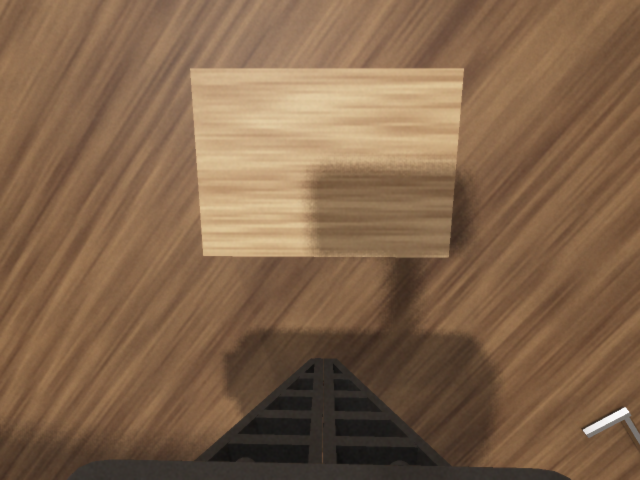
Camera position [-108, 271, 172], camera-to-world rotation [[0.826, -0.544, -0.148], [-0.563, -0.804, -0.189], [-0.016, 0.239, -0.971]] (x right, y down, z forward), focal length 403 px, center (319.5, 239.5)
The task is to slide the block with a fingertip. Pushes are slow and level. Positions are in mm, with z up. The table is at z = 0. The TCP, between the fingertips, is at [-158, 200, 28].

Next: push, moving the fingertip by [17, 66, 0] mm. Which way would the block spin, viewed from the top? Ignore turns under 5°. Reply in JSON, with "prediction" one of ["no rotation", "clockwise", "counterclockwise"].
{"prediction": "clockwise"}

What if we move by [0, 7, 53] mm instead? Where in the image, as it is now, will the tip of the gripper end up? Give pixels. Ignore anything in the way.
[308, 455]

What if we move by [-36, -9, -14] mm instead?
[268, 402]

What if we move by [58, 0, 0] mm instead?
[450, 288]

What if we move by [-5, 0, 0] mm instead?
[313, 371]
